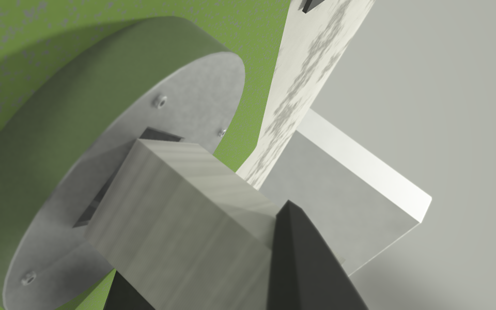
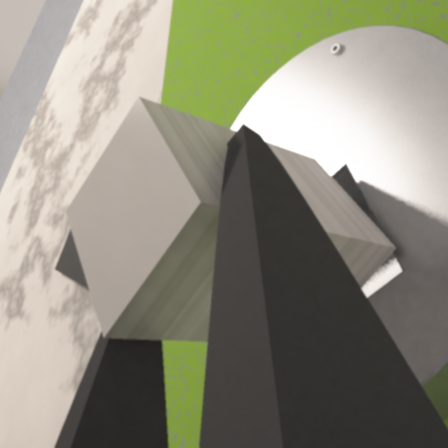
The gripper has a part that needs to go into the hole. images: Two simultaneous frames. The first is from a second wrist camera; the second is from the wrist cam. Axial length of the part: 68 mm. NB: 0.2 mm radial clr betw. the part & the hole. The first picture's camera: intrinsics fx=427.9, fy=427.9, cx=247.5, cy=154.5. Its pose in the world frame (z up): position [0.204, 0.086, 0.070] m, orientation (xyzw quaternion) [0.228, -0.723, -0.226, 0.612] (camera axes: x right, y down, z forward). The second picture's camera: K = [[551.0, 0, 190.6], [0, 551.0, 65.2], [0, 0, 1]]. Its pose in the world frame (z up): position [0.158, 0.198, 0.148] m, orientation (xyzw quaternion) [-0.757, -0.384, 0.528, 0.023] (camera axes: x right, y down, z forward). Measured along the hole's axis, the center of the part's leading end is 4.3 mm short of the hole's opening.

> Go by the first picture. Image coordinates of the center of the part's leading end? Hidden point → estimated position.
(145, 185)
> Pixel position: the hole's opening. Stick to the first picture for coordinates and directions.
(135, 177)
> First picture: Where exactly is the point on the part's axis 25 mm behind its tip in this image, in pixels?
(196, 230)
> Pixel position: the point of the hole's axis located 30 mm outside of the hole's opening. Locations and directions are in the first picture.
(201, 232)
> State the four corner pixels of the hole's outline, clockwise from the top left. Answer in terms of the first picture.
(147, 129), (183, 140), (126, 215), (75, 225)
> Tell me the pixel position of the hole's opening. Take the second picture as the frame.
(324, 251)
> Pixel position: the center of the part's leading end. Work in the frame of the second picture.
(313, 246)
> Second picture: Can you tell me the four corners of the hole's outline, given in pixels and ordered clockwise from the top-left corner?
(266, 237), (345, 166), (400, 269), (300, 345)
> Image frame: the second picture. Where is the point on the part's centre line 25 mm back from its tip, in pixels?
(255, 234)
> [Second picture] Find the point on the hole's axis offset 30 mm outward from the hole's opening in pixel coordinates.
(249, 219)
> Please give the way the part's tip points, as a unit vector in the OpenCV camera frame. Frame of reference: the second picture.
[0.75, 0.32, 0.58]
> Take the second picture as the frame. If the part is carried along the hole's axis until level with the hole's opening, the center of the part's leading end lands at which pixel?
(324, 250)
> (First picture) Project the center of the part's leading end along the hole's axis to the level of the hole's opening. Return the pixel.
(135, 177)
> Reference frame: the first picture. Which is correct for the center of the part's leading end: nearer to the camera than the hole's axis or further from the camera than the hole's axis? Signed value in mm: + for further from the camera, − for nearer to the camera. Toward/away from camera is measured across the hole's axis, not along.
0.1
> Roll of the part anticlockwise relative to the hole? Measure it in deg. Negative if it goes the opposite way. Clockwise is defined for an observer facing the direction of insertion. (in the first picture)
10
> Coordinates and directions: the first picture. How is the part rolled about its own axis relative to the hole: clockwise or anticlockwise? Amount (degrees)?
10 deg anticlockwise
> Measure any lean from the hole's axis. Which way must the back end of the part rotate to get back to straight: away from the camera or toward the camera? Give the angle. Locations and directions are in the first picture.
Away from the camera, 10°
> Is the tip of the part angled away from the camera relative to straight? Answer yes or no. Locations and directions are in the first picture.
yes
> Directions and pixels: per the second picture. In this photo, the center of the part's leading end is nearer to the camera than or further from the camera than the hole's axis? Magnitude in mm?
0.1 mm further
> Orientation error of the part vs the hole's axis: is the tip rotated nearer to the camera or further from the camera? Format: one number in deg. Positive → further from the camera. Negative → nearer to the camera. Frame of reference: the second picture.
8
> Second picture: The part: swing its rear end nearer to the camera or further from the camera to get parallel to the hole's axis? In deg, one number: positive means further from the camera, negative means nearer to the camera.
8
